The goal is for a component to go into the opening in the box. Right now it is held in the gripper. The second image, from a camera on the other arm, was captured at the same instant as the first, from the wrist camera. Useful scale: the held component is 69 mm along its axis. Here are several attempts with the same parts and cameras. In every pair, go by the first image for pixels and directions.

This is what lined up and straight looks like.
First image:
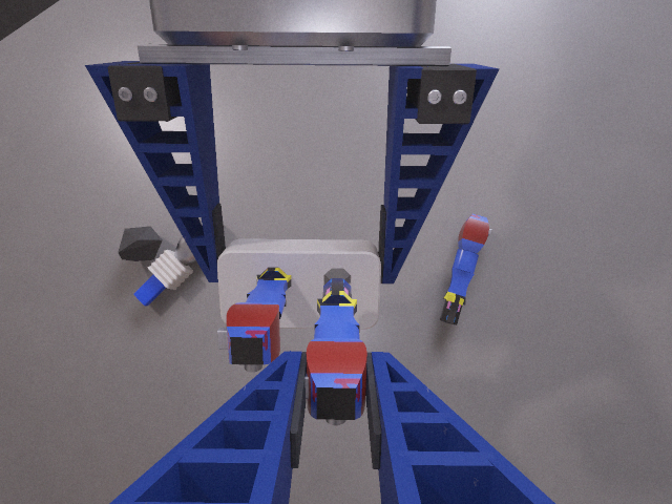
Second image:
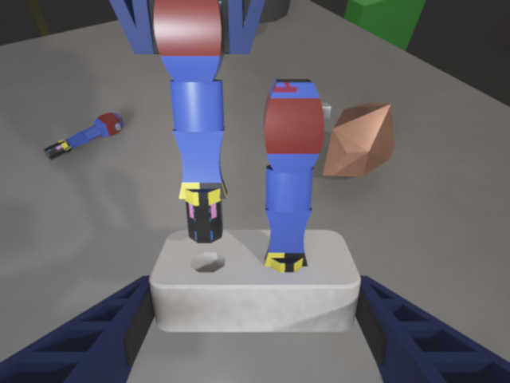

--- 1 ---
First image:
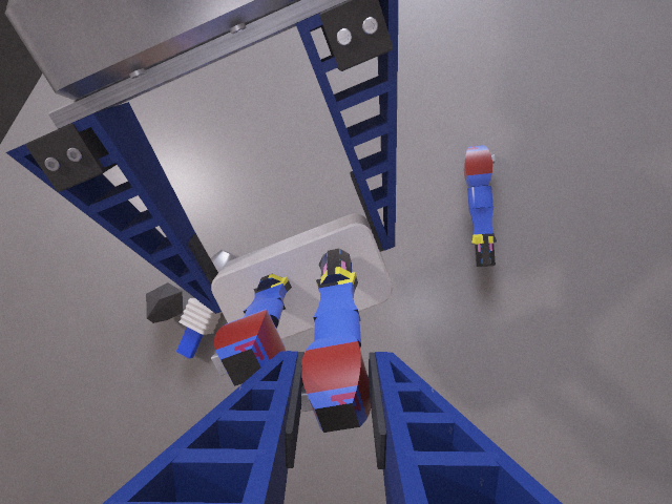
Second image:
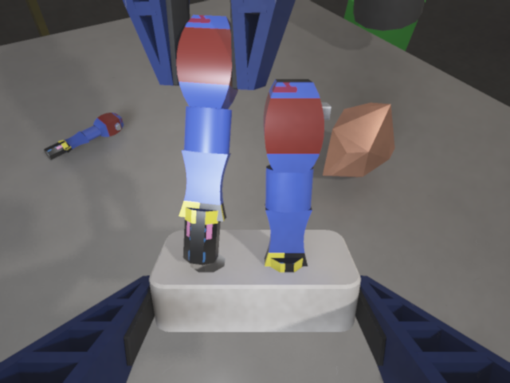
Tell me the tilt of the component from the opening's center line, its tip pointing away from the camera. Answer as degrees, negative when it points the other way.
-14

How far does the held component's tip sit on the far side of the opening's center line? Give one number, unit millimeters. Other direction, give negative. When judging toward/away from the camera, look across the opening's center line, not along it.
-2.7

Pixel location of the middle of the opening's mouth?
(334, 264)

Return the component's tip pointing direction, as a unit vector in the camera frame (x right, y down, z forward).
[0.00, -0.51, 0.86]

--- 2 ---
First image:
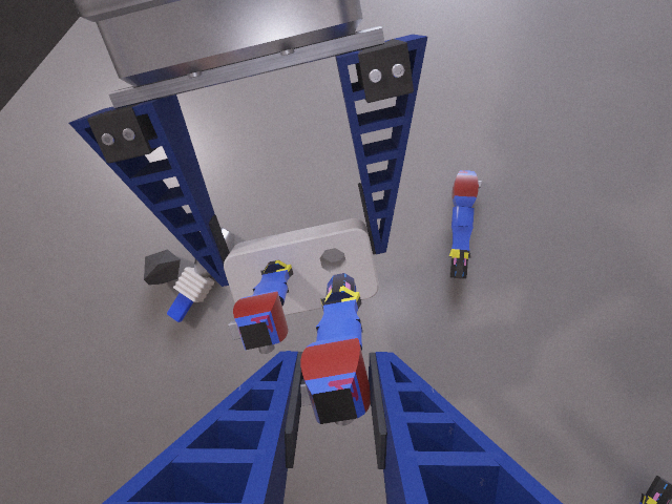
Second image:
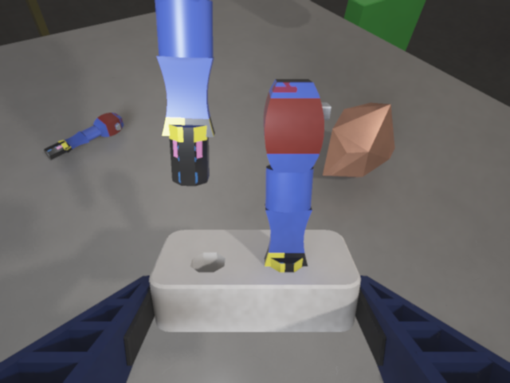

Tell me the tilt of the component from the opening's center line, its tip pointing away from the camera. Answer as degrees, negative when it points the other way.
-1

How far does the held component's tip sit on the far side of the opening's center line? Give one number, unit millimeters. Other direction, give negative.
-0.2

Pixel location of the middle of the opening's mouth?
(333, 260)

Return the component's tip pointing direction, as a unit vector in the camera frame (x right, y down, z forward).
[0.03, -0.33, 0.94]
